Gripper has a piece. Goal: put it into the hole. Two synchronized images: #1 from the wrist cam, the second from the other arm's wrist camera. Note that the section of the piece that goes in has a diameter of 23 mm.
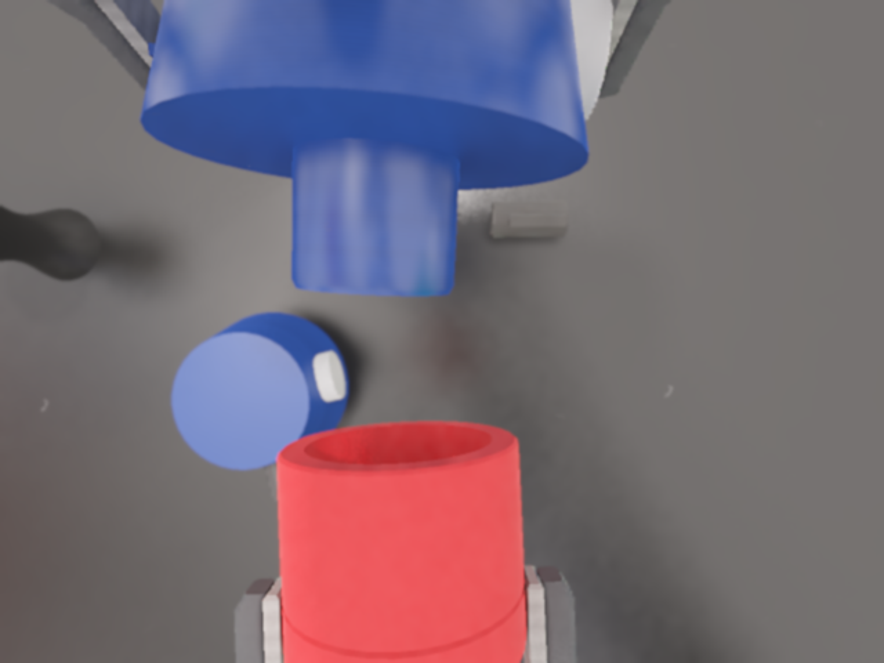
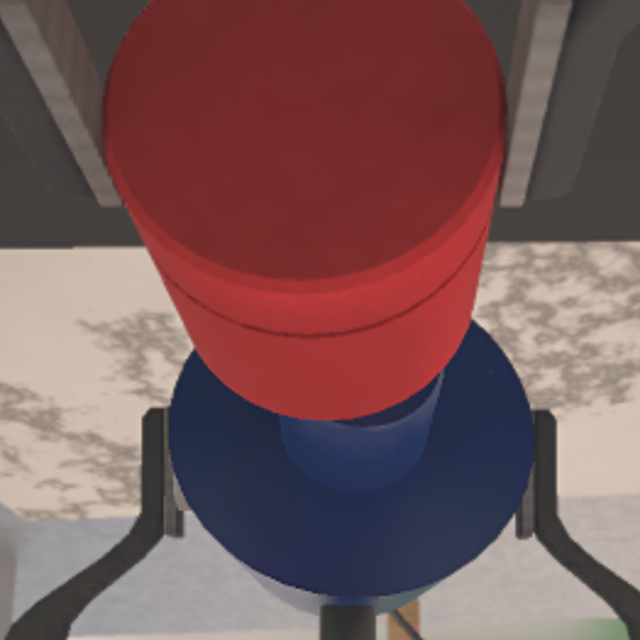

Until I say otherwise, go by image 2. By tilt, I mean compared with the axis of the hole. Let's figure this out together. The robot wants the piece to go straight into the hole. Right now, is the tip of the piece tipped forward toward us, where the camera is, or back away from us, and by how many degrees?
Back away from us, 8 degrees.

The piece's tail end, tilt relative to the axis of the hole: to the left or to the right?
Left

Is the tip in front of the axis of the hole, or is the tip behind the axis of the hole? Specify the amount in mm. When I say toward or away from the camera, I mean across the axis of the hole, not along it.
Behind, 1.1 mm

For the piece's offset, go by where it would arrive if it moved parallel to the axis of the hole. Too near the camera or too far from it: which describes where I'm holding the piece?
Too far from it.
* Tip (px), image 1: (374, 289)
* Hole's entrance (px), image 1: (399, 440)
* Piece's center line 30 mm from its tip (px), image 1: (380, 70)
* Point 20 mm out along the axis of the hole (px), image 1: (394, 299)
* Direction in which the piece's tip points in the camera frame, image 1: [-0.05, 0.99, 0.14]
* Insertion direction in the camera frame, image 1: [0.04, 1.00, -0.02]
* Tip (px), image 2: (361, 356)
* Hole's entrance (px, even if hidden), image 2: (327, 281)
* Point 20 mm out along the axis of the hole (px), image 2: (338, 360)
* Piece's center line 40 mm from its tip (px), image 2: (348, 486)
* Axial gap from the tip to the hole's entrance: 21.7 mm
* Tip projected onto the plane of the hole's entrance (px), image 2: (354, 269)
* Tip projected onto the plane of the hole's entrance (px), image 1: (379, 439)

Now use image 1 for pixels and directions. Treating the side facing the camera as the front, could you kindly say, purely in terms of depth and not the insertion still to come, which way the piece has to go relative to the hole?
Toward the front

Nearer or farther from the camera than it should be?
farther

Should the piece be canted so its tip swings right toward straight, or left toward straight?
Right

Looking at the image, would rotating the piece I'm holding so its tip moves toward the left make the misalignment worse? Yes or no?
Yes
